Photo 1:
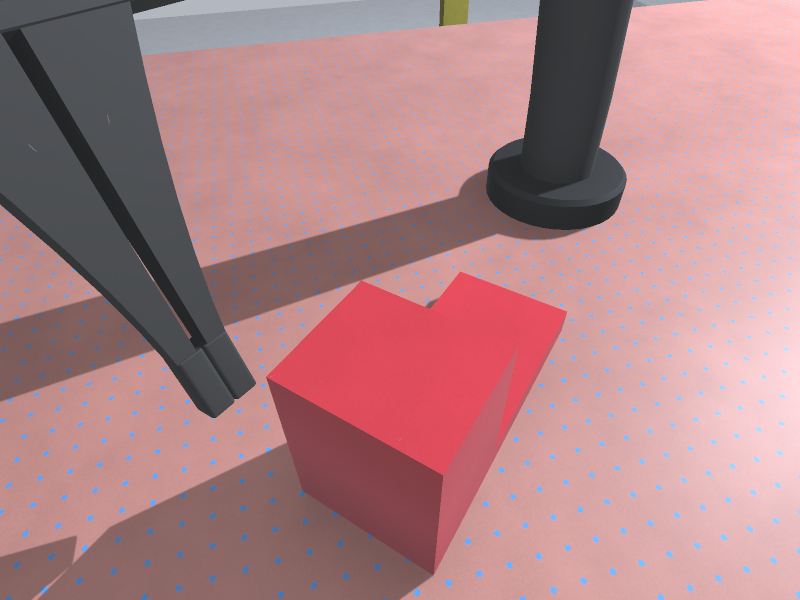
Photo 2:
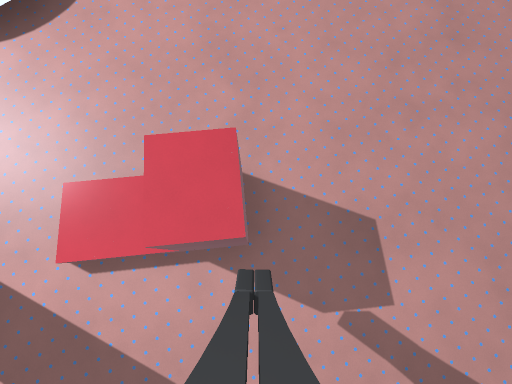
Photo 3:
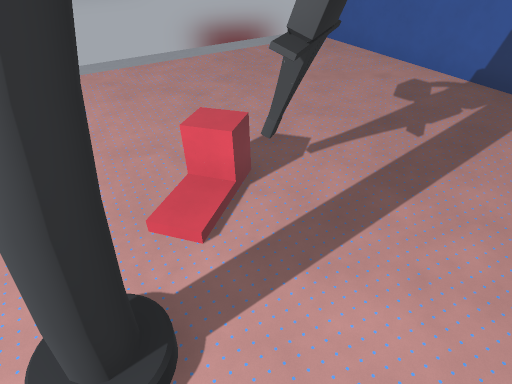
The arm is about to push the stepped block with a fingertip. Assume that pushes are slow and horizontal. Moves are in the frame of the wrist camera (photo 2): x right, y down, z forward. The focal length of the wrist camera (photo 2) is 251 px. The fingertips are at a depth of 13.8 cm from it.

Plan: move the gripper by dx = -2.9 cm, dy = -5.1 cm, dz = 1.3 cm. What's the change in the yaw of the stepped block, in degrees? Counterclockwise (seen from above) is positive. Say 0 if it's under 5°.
22

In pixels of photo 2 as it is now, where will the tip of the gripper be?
(206, 187)
